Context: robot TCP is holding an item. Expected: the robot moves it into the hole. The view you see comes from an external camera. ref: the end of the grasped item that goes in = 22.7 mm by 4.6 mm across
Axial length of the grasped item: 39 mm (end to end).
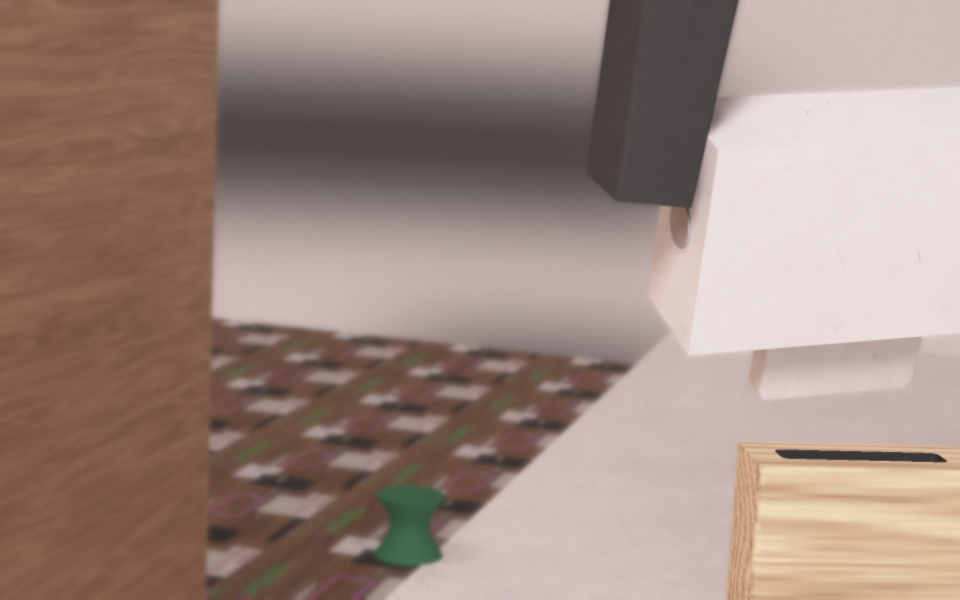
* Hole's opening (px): (860,455)
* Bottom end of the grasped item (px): (829,384)
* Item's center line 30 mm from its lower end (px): (870,184)
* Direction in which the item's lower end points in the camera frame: [-0.07, 0.86, 0.50]
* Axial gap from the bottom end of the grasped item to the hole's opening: 9.2 mm
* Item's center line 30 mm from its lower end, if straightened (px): (849,162)
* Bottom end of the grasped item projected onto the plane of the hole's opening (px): (823,451)
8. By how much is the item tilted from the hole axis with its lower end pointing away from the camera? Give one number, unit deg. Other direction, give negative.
19
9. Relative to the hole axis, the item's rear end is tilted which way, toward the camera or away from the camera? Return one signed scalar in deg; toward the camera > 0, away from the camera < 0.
19
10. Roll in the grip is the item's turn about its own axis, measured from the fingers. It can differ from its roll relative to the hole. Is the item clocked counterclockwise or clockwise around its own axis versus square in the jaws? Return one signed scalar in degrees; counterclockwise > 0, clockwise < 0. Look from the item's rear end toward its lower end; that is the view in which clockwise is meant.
0
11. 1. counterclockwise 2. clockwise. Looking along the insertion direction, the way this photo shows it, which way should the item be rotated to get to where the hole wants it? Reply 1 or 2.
2
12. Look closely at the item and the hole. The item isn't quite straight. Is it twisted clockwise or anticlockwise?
anticlockwise
